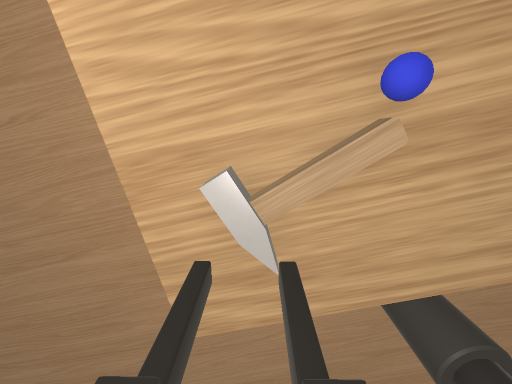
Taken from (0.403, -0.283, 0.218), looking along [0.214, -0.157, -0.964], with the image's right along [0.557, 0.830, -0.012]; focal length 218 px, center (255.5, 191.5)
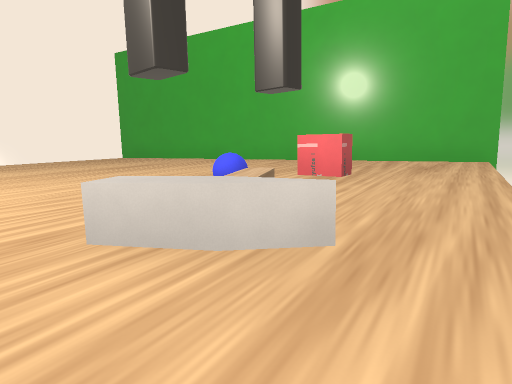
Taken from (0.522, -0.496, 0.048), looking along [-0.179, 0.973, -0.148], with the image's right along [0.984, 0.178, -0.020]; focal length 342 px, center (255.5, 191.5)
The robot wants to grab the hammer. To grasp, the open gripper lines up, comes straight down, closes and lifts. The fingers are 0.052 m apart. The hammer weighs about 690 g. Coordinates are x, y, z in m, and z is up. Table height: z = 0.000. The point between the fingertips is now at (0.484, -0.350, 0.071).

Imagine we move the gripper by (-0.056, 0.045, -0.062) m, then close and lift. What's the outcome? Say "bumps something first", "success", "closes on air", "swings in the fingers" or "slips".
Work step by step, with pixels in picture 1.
Open fingertips: (226, 168) and (280, 168)
Their height above the table: 0.010 m
Way in: a finger hits the hammer at (210, 182).
Answer: bumps something first

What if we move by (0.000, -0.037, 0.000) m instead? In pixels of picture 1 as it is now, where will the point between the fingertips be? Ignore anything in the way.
(207, 294)

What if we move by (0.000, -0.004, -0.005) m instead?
(241, 271)

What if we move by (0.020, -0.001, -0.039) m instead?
(258, 263)

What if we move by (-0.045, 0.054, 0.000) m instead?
(272, 188)
